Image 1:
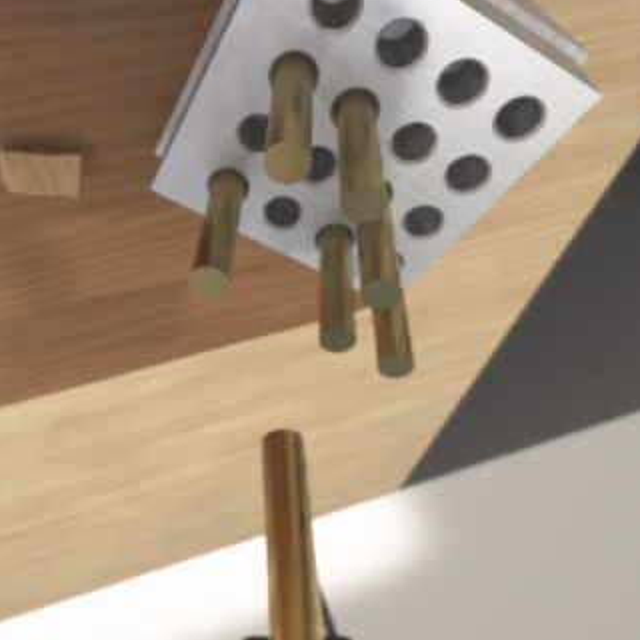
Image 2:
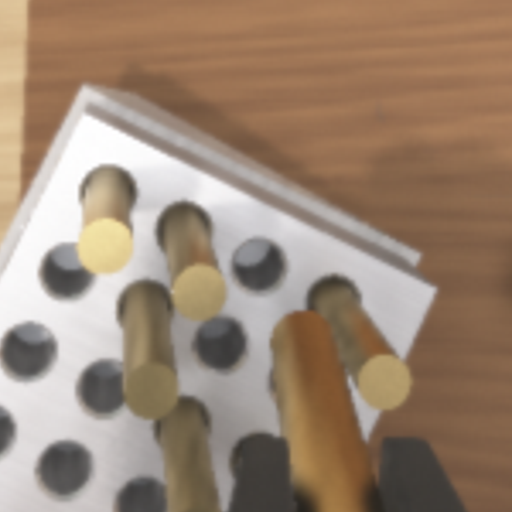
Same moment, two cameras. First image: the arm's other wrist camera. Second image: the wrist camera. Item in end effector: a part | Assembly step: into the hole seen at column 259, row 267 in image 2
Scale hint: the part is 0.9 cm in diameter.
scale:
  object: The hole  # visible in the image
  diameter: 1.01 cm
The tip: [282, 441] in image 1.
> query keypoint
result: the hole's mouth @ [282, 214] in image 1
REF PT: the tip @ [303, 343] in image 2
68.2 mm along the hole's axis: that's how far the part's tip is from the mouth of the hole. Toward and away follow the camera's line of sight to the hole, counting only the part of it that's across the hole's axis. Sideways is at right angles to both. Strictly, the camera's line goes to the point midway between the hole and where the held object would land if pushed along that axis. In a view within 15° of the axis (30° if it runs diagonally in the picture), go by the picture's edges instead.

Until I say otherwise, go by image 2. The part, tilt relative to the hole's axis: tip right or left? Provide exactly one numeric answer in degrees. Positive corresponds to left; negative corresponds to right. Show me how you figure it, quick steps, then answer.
Tip at [303, 343]
30 mm back along its center line: [324, 454]
If it were straight, that would be at [354, 447]
The difference has a component of 29.6 px left
At about 9.56 px/mm, that's 29.6 / 9.56 = 3.1 mm
Its tail end leans asin(3.1 / 30) = 6° that way, so its tip points right
=> -6
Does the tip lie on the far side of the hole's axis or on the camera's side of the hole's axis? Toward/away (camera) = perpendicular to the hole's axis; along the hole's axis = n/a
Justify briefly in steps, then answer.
Image 2: tip at [303, 343], hole at [259, 267]
Image 1: tip at [282, 441], hole at [282, 214]
Let g be the gap along the axis, d the offset away from image 2's camera, and s the offset to the right in image 2
s ≈ 1.0 mm
In image 2 it looks 11.3 mm out along the axis: 0.31 g + 0.95 d - 0.01 s = 11.3
In image 1 it looks 46.4 mm out along the axis: 0.56 g - 0.74 d + 0.36 s = 46.4
Solving: g = 68.4 mm, d = -10.4 mm
=> Camera's side
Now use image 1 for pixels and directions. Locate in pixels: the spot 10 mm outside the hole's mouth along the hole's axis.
[281, 235]
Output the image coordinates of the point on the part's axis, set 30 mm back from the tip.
[293, 587]
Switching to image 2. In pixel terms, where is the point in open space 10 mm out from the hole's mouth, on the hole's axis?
[266, 282]
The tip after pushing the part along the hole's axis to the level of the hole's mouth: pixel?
[241, 219]
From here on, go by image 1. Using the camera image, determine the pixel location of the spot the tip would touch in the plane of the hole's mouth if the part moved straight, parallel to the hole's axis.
[293, 242]
